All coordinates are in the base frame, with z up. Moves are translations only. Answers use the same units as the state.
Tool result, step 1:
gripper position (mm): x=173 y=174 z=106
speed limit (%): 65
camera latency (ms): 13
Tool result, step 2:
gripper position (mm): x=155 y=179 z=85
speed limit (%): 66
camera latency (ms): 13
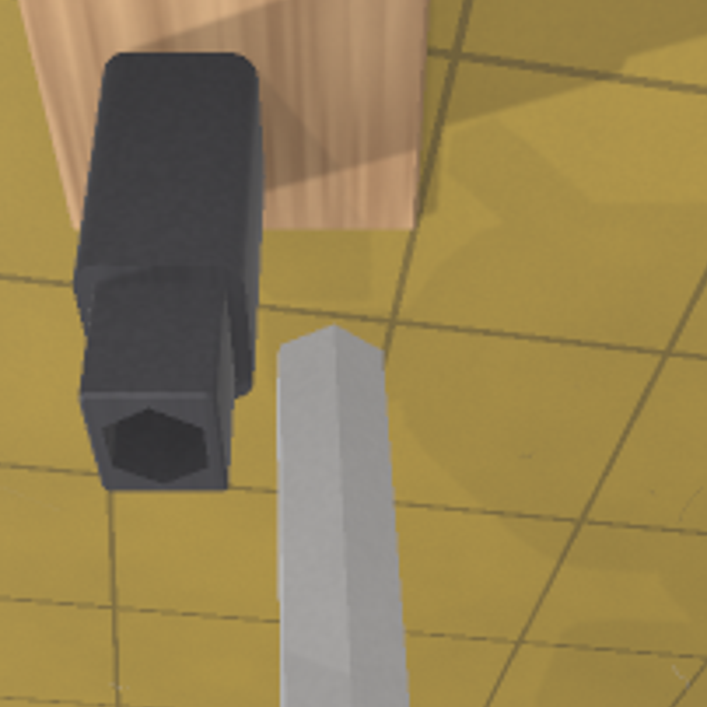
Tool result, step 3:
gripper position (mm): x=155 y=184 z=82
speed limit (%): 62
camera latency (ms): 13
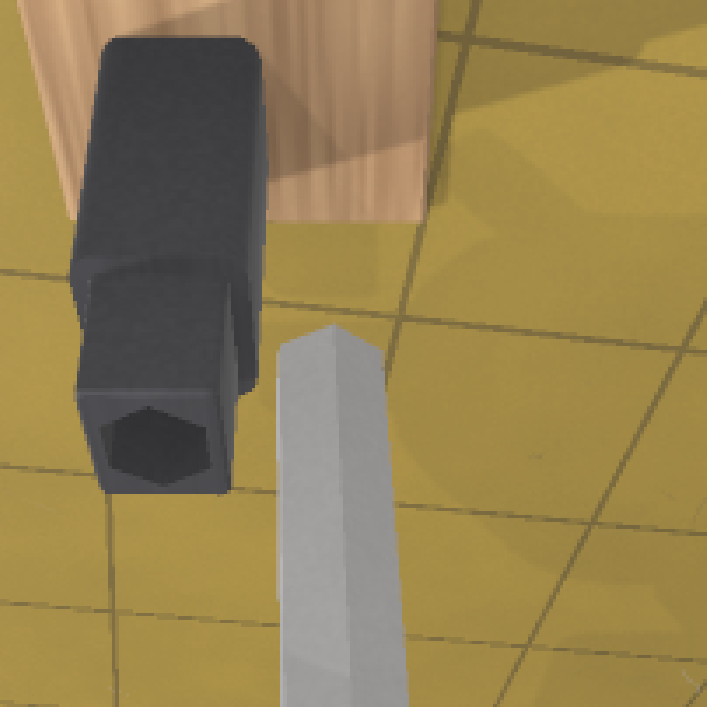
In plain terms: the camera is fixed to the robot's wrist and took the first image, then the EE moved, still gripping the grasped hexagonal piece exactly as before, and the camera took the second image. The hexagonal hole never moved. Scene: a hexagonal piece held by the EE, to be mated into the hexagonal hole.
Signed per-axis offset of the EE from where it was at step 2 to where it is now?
x=0 y=5 z=-3
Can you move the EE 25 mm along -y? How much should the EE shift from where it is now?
x=0 y=-25 z=0
